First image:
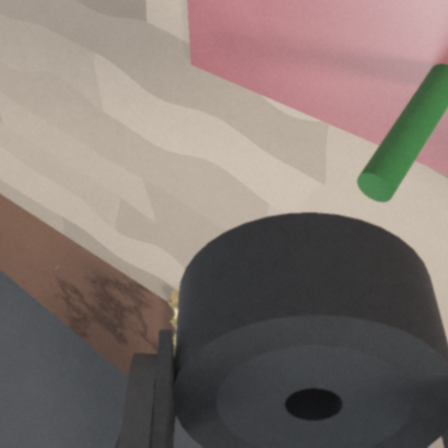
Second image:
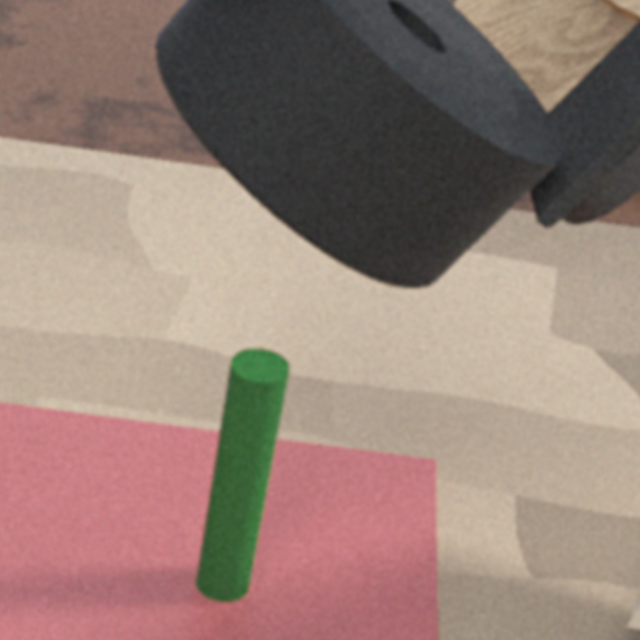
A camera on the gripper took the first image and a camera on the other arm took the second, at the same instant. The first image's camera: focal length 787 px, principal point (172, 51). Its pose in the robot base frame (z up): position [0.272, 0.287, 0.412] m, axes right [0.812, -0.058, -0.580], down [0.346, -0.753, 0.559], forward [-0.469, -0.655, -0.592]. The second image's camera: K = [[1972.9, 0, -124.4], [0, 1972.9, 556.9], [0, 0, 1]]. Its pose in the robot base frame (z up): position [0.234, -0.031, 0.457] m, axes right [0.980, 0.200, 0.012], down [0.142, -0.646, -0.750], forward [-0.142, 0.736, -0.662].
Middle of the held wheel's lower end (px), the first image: (303, 296)
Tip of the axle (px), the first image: (374, 187)
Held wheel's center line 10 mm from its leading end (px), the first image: (308, 349)
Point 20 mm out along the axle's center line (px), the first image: (324, 264)
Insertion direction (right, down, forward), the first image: [0.58, -0.56, 0.59]
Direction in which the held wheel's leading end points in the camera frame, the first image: [0.06, -0.57, 0.82]
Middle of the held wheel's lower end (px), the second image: (295, 159)
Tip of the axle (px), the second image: (260, 364)
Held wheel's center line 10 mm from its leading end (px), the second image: (357, 91)
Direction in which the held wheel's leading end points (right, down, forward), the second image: [-0.56, 0.62, 0.55]
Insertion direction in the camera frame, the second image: [-0.01, 0.75, 0.66]
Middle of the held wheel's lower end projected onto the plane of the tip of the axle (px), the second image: (260, 362)
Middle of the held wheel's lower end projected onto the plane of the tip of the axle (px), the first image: (374, 186)
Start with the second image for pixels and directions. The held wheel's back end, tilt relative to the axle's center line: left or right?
Right
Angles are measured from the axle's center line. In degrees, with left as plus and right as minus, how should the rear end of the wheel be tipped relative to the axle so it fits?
+32°
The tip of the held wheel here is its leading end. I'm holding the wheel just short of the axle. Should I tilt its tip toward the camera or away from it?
Away from the camera.
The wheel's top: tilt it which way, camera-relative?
Toward the camera.
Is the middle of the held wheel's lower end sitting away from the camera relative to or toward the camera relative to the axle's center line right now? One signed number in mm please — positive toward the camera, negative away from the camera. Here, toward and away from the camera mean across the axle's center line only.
-1
